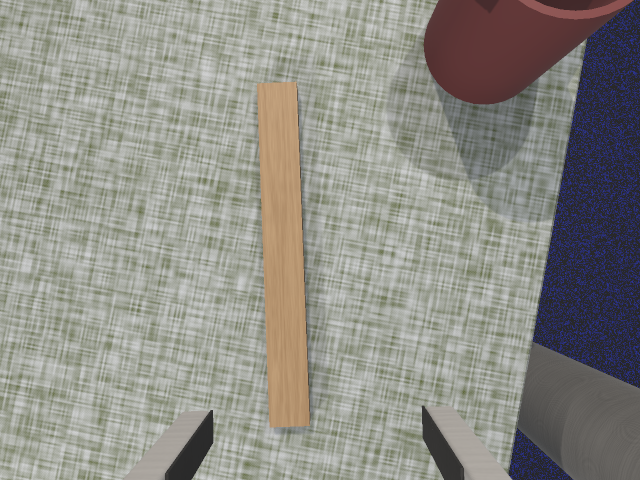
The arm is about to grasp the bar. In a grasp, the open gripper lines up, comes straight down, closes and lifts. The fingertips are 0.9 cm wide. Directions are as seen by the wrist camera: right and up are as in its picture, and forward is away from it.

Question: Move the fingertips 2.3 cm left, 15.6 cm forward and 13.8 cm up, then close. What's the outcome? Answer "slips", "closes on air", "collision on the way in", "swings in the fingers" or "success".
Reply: success
